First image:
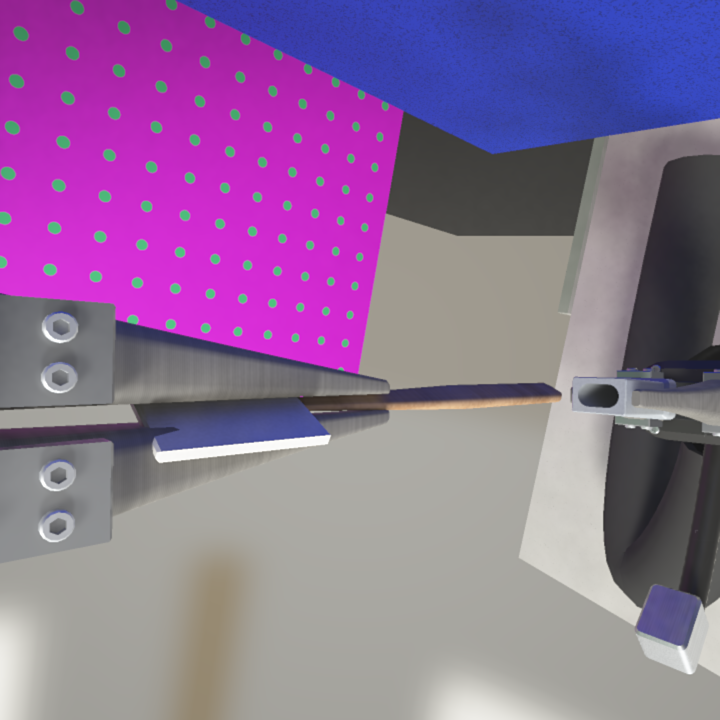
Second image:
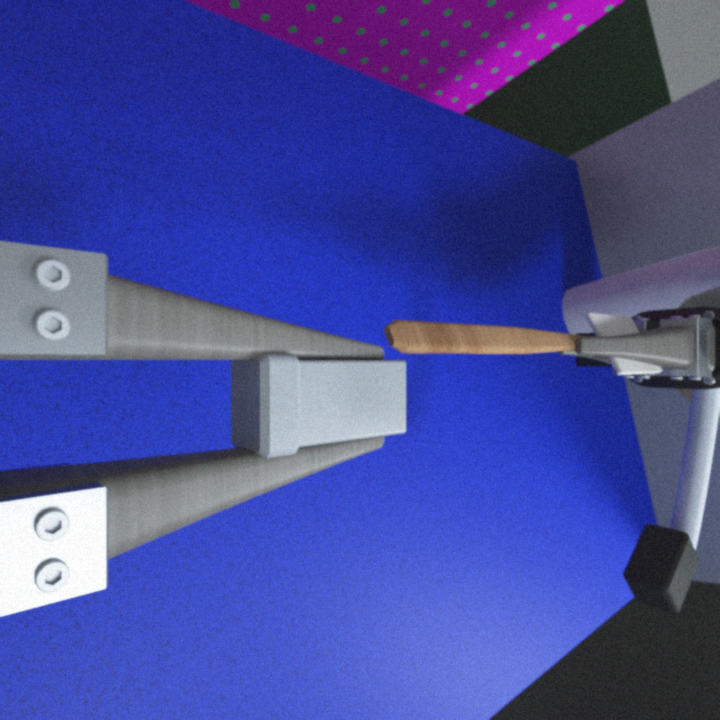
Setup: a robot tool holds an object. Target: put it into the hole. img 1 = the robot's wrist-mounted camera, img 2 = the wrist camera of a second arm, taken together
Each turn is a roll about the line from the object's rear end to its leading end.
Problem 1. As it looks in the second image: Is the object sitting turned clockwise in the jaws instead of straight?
No

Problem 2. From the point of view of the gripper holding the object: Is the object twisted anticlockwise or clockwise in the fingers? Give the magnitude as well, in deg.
29° clockwise
